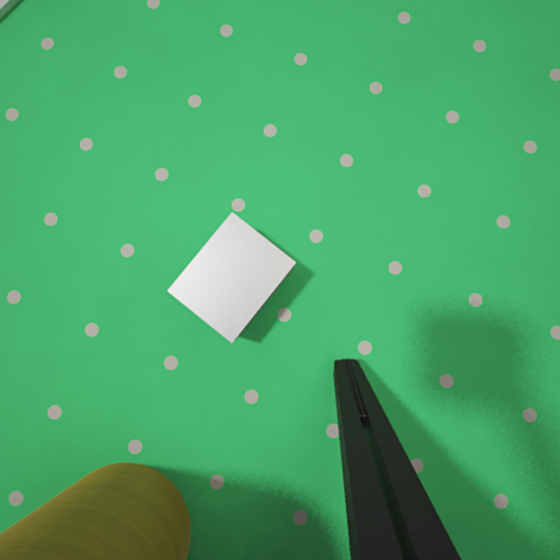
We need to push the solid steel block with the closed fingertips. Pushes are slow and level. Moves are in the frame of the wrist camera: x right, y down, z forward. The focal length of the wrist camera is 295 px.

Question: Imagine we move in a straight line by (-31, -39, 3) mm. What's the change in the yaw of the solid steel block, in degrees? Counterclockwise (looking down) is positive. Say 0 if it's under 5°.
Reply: 28

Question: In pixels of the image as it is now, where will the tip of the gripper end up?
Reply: (263, 262)

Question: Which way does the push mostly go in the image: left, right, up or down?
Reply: up

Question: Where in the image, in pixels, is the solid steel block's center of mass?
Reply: (235, 278)

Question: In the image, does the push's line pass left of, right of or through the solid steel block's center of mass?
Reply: Right of it

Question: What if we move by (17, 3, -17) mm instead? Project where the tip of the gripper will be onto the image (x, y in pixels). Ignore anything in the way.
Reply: (408, 386)
